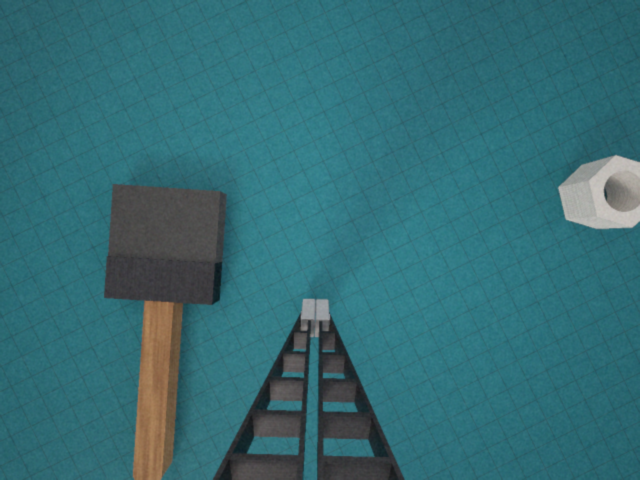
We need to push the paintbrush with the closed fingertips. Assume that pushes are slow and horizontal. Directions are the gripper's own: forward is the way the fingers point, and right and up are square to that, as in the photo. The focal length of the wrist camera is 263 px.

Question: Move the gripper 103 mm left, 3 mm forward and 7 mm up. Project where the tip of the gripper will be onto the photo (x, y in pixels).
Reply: (157, 291)

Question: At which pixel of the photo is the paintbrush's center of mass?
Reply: (164, 293)

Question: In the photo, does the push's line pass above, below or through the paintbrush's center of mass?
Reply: Through it

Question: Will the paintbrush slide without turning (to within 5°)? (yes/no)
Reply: yes

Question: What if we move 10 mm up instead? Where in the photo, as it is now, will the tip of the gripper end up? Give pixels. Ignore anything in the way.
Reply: (315, 294)

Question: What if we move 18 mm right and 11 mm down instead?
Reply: (341, 322)
